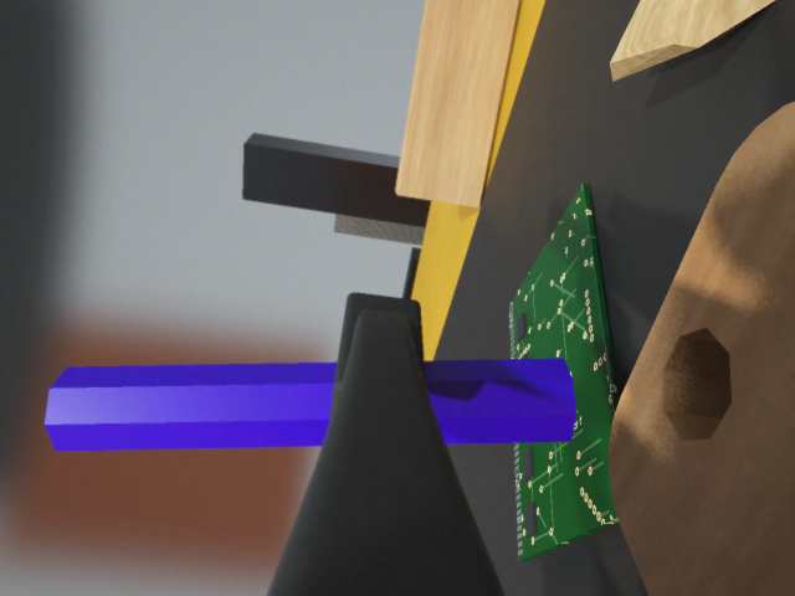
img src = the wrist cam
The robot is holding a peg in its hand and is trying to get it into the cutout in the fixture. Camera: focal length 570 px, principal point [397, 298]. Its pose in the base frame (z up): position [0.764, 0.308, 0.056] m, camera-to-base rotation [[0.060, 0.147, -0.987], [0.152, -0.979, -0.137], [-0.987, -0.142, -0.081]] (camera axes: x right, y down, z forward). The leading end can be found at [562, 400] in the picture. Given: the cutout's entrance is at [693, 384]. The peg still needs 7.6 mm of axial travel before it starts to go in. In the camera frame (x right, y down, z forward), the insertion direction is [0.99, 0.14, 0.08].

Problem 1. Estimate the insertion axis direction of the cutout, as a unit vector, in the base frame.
[0.00, 0.00, -1.00]
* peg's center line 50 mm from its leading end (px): [146, 408]
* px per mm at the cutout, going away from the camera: 6.2
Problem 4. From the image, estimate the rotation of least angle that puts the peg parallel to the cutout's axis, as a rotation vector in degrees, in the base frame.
[-10, 3, 0]
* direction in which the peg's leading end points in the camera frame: [1.00, -0.02, 0.00]
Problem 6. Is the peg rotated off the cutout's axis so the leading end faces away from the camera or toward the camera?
toward
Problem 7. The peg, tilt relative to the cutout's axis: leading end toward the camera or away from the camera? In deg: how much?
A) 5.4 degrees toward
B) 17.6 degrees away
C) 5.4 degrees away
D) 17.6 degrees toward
A
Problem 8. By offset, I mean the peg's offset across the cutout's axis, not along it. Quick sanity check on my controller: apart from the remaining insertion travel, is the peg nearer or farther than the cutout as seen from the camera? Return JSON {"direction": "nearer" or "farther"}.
{"direction": "farther"}
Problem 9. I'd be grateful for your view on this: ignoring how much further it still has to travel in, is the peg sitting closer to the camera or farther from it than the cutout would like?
farther
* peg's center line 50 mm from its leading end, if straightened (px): [136, 344]
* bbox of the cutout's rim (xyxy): [663, 328, 731, 440]
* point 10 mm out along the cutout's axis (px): [596, 371]
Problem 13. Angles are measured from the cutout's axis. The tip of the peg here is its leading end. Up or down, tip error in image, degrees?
Up 8.6°
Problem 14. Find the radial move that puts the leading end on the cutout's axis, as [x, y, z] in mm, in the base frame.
[12.4, 6.9, 0.0]
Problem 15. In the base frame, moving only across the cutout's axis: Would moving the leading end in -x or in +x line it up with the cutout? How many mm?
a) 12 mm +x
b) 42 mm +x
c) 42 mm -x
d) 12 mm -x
a
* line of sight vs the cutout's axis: 57.2 degrees
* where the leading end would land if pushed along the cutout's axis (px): [622, 408]
